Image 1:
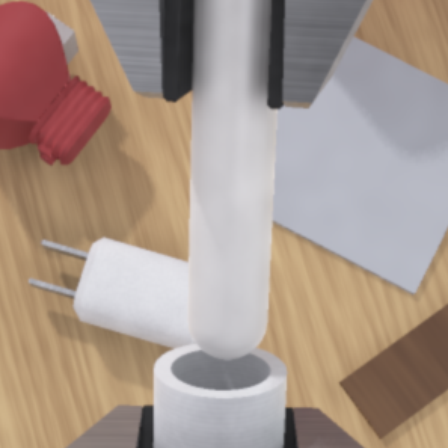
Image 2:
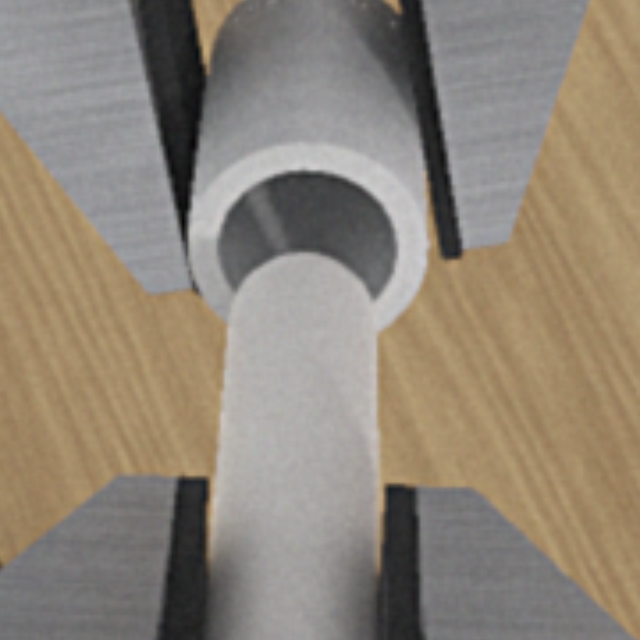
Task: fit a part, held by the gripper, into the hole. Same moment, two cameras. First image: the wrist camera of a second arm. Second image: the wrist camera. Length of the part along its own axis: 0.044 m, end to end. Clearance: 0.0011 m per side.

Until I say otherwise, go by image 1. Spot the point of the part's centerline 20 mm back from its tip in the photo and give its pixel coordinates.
(232, 175)

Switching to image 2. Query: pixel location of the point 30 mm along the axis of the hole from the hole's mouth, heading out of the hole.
(296, 556)

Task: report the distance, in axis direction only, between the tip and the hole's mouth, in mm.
0.5

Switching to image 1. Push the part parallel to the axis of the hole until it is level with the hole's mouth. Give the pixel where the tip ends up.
(226, 359)

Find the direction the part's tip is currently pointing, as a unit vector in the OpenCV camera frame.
[-0.03, 0.94, 0.34]

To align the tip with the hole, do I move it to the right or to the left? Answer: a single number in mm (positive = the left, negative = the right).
0.6

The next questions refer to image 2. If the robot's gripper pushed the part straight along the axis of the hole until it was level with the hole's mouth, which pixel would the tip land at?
(304, 285)

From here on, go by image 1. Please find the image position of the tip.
(226, 355)

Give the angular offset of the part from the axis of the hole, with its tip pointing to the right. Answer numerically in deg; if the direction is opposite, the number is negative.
0

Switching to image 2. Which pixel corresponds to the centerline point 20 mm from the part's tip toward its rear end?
(296, 485)

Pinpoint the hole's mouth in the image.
(307, 249)

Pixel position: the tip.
(304, 289)

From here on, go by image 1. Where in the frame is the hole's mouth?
(220, 368)

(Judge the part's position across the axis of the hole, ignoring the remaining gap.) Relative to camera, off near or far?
Far

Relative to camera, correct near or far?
Near

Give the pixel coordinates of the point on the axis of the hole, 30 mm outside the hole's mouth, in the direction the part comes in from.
(229, 85)

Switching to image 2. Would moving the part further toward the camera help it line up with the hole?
Yes
